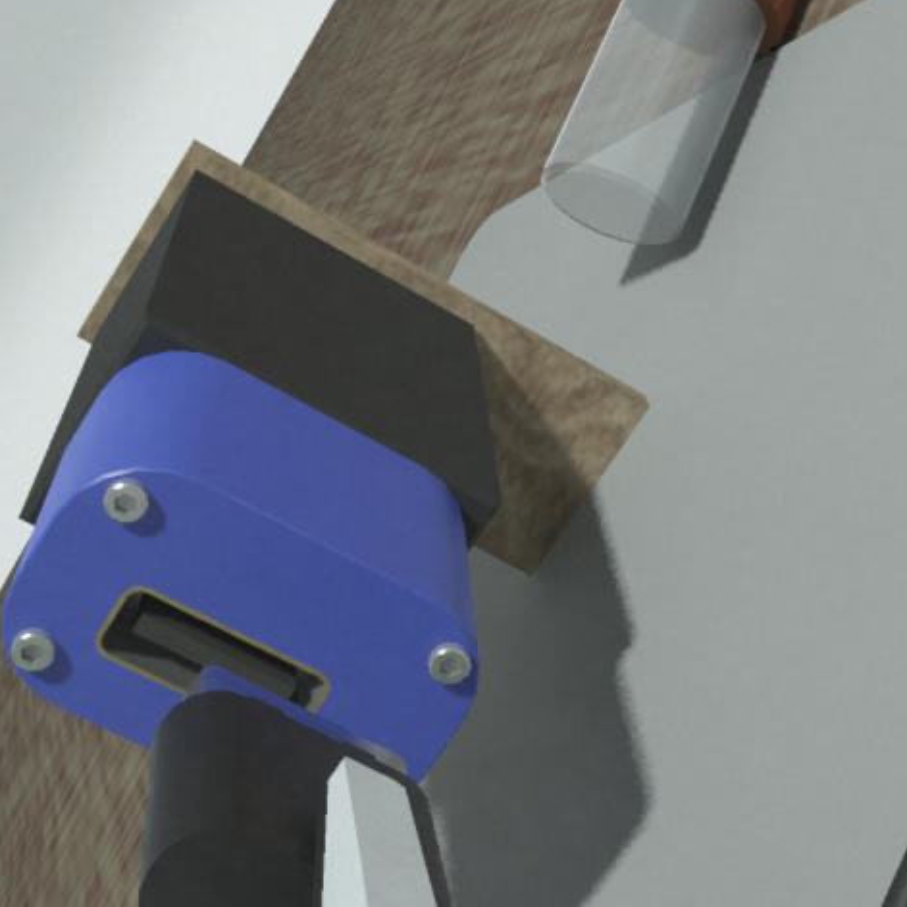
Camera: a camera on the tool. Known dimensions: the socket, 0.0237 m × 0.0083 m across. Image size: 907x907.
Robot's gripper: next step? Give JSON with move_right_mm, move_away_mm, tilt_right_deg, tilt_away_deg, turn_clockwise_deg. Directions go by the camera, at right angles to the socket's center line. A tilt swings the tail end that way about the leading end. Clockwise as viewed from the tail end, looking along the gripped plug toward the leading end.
{"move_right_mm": -8.6, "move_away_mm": 2.4, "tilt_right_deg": -4, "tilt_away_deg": 9, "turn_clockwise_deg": 0}

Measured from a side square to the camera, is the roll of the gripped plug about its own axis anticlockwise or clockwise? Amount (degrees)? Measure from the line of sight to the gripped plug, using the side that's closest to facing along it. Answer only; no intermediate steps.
Clockwise, 35°
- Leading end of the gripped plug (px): x=290, y=744
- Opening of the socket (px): x=214, y=664
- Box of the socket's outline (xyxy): [95, 586, 330, 740]
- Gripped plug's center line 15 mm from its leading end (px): x=296, y=823
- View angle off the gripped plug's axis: 27°
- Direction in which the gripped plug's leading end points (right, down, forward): [-0.18, -0.16, 0.97]
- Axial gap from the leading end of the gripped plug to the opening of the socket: 16.5 mm
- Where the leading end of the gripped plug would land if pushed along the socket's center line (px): x=297, y=651
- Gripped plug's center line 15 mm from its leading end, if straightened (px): x=283, y=844
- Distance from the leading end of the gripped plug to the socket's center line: 9.0 mm
